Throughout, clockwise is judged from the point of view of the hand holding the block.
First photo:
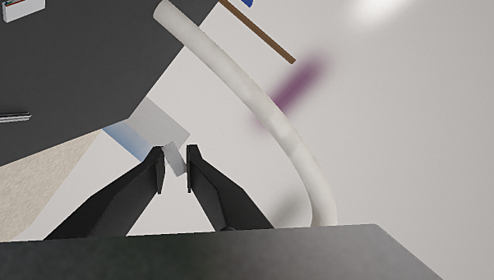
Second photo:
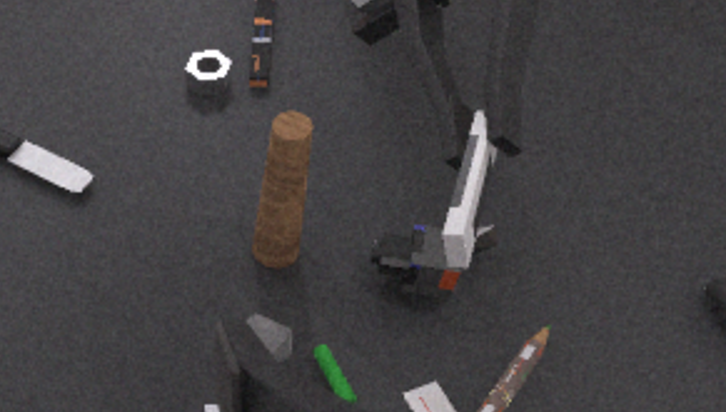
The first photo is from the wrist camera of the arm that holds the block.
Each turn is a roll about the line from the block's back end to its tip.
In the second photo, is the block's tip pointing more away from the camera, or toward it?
toward
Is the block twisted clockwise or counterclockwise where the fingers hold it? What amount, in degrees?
counterclockwise, 26.2 deg
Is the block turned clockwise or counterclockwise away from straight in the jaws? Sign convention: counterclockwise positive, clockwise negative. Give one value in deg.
26.2
